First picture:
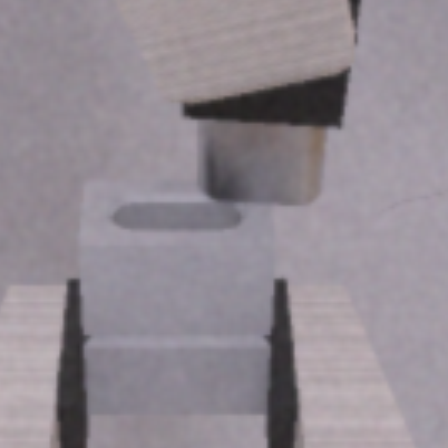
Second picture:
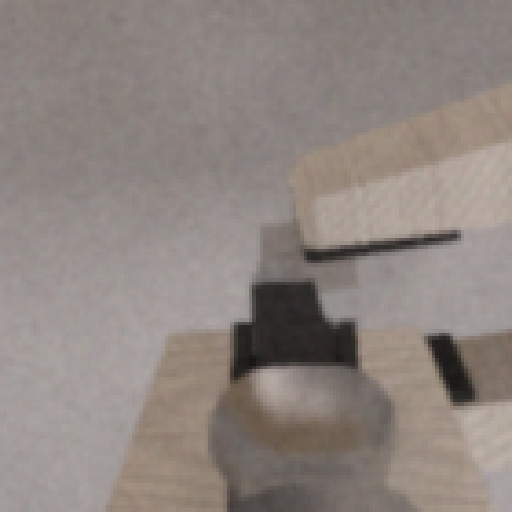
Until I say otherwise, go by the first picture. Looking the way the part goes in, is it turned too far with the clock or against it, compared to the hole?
With it

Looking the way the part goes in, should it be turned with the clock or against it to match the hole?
Against it

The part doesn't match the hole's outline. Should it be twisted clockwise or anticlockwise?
anticlockwise

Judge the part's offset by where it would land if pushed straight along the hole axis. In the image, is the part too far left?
No

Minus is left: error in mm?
8 mm

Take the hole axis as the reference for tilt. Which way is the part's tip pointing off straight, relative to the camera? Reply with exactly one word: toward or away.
away

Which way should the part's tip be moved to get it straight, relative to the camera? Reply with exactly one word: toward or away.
toward

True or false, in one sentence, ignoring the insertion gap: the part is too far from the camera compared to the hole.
True, it is too far from the camera.
